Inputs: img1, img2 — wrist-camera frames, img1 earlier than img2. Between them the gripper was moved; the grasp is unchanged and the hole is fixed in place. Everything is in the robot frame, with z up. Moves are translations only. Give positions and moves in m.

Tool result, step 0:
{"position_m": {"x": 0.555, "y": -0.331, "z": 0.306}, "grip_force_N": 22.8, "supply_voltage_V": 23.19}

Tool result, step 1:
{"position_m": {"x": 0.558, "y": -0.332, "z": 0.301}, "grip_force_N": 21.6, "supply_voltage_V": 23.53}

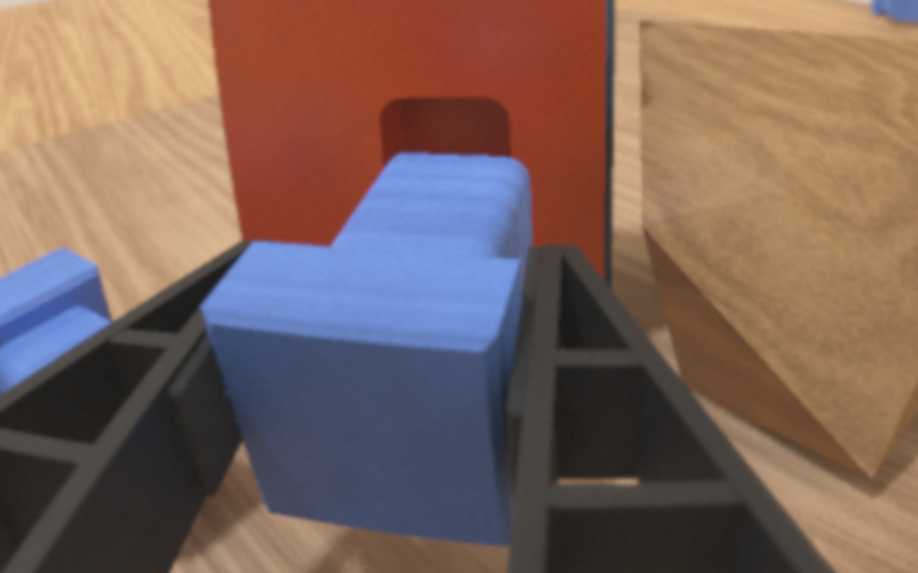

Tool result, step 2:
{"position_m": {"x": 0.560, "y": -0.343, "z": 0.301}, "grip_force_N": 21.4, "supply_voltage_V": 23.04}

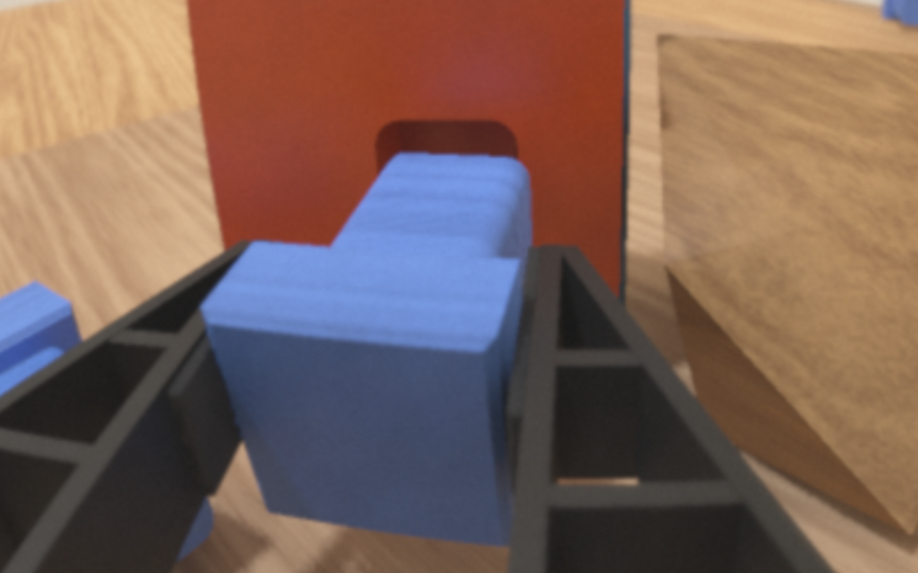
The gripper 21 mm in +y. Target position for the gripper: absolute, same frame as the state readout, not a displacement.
{"x": 0.560, "y": -0.322, "z": 0.301}
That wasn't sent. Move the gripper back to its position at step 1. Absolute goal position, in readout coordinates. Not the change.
{"x": 0.558, "y": -0.332, "z": 0.301}
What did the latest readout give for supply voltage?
23.04 V
